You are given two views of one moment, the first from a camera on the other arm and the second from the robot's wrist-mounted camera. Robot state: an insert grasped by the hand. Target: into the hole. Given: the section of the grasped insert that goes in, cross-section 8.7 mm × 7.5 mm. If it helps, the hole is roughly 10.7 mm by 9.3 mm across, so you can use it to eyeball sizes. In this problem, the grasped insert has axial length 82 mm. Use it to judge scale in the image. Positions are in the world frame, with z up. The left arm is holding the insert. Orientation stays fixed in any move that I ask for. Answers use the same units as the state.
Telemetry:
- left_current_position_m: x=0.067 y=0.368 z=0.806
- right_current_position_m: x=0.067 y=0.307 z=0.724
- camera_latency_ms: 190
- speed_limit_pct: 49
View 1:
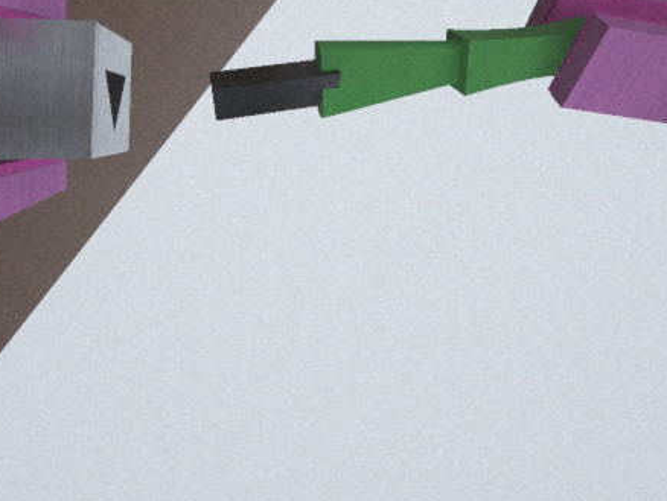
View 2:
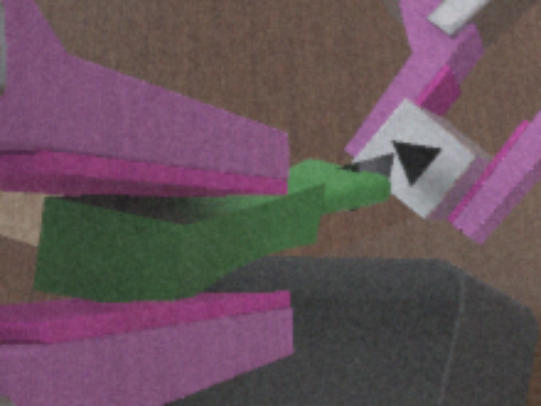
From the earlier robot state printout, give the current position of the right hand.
x=0.067 y=0.307 z=0.724
